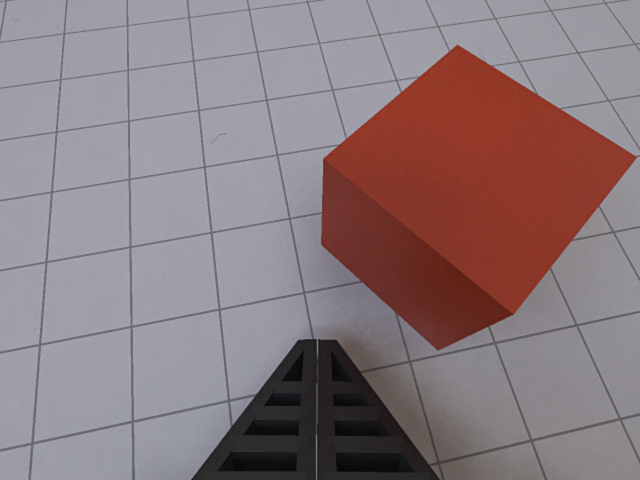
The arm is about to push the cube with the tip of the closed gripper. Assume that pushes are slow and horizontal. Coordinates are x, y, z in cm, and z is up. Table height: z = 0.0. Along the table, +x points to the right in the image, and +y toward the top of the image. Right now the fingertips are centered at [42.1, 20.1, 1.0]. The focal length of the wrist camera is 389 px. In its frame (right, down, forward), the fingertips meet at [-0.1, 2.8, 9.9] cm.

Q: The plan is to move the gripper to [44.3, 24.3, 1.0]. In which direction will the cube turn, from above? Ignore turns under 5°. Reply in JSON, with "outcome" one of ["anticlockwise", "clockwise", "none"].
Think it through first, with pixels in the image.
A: The push goes from [317, 352] to [391, 205].
In the image, it goes mostly up.
The center of mass is at [446, 210]. Projected to the push's height, it's at [433, 230].
The push's line passes left of the center of mass.
Pushing up, left of the center of mass, turns it clockwise.
Answer: {"outcome": "clockwise"}

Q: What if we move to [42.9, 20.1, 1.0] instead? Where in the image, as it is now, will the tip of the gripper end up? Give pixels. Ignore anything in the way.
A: [349, 354]

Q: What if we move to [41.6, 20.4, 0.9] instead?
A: [299, 341]
